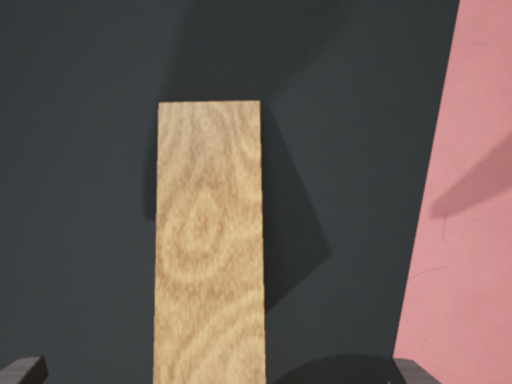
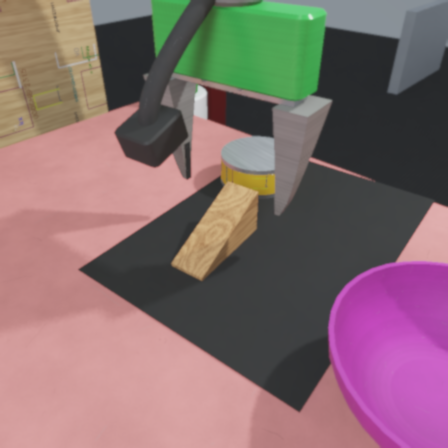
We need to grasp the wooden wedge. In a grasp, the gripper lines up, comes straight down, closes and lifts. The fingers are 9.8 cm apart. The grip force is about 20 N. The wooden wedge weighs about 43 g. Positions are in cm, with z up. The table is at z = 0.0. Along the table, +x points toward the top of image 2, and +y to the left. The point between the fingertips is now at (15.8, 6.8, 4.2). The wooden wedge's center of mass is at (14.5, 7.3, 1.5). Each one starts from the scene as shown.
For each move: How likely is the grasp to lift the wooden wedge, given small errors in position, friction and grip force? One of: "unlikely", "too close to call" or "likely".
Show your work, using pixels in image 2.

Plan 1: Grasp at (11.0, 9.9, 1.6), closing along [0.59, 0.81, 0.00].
Open fingertips: (154, 229) and (241, 272)
Their height above the table: 1.6 cm
Way in: clear.
Between the pads: nothing. They close 0.5 cm short of it.
Answer: unlikely

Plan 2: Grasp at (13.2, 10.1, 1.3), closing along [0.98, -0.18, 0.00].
Open fingertips: (180, 272) and (205, 207)
Their height above the table: 1.3 cm
Way in: clear.
The fingers overlap it by 0.9 cm from their tips.
They meet a corner or a slope.
That's too steep for friction to hold.
Answer: unlikely

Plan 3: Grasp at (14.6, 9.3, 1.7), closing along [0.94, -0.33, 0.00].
Open fingertips: (181, 256) and (220, 197)
Their height above the table: 1.7 cm
Way in: clear.
The fingers overlap it by 1.3 cm from their tips.
They meet a corner or a slope.
That's too steep for friction to hold.
Answer: unlikely

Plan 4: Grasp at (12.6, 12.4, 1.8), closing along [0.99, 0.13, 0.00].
Open fingertips: (166, 206) and (168, 273)
Their height above the table: 1.8 cm
Way in: clear.
Between the pads: nothing. They close 1.4 cm short of it.
Answer: unlikely

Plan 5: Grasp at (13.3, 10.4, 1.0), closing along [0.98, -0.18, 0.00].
Open fingertips: (176, 274) and (202, 209)
Their height above the table: 1.0 cm
Way in: clear.
The fingers overlap it by 0.7 cm from their tips.
They meet a corner or a slope.
That's too steep for friction to hold.
Answer: unlikely

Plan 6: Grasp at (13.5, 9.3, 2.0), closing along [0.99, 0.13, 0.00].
Open fingertips: (198, 200) and (207, 264)
Their height above the table: 2.0 cm
Way in: clear.
The fingers overlap it by 0.6 cm from their tips.
They meet a corner or a slope.
That's too steep for friction to hold.
Answer: unlikely
